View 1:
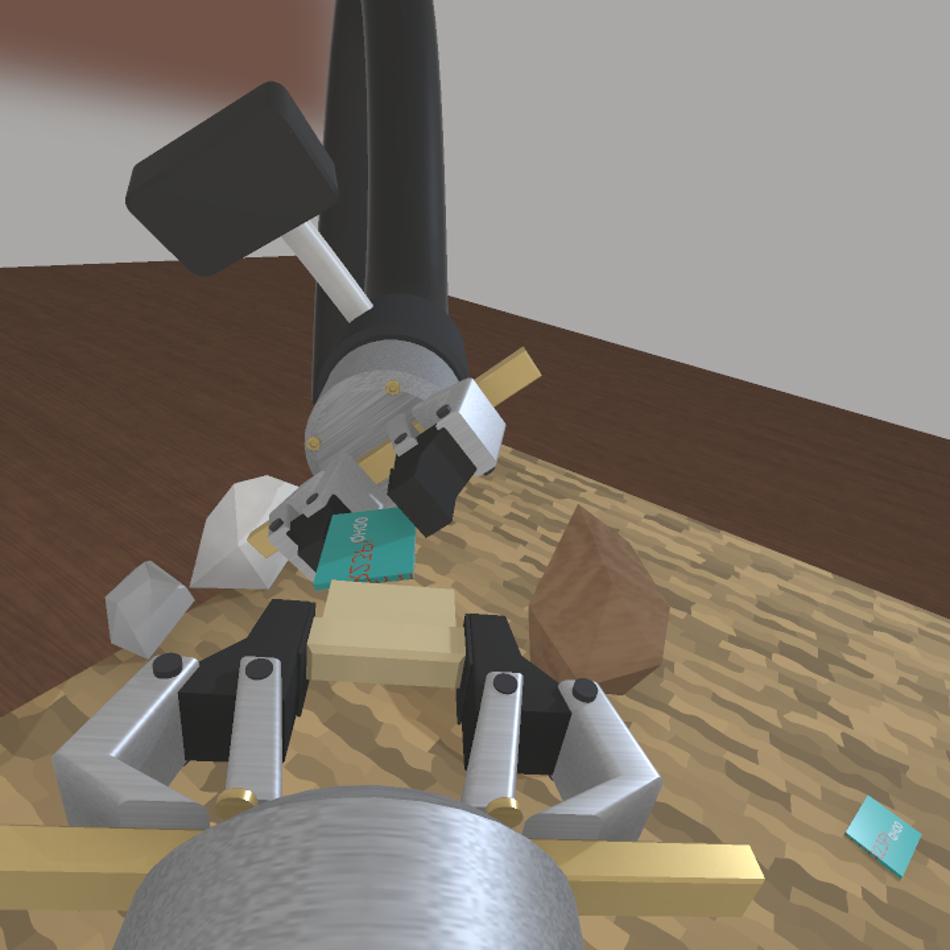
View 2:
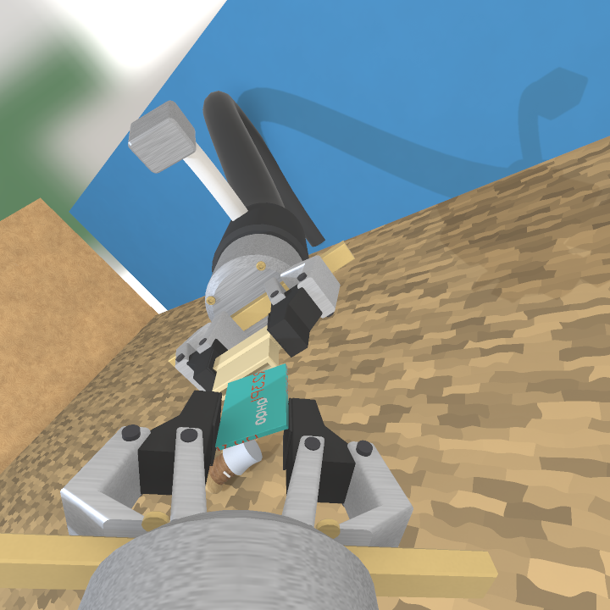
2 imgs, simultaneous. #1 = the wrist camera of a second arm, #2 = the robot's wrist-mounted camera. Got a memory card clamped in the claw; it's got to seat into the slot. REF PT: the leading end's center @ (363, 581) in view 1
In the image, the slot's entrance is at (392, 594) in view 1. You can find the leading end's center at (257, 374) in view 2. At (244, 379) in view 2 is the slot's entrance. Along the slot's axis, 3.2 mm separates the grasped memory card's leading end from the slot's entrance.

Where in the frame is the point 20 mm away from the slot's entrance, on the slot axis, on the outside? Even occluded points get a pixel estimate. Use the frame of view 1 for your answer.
(397, 546)
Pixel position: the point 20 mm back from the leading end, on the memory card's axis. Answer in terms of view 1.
(371, 535)
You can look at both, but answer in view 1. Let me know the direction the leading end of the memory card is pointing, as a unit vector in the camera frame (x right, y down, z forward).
[0.06, 0.46, -0.88]
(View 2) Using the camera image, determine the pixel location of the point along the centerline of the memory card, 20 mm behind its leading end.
(254, 411)
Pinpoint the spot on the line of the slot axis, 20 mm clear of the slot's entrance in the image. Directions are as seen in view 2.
(239, 415)
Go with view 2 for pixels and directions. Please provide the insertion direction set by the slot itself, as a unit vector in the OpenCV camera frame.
[-0.05, -0.45, 0.89]
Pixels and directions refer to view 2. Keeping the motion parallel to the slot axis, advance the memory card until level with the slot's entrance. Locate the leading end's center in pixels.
(258, 369)
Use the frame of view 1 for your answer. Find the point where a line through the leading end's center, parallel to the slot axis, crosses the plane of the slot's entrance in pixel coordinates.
(362, 590)
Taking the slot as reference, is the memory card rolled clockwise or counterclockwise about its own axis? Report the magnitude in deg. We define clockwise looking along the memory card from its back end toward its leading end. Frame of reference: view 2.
14° clockwise
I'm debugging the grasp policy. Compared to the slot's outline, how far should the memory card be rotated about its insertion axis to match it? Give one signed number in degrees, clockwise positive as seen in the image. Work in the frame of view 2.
-14°
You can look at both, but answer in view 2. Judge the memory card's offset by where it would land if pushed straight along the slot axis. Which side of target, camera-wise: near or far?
Near.
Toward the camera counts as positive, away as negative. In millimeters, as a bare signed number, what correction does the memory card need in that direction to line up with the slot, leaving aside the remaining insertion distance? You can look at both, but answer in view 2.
-5
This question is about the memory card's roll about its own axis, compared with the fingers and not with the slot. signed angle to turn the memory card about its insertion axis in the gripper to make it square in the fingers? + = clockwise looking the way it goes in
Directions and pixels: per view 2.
+29°
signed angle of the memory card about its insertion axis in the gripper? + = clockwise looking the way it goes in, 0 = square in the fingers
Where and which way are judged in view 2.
-29°
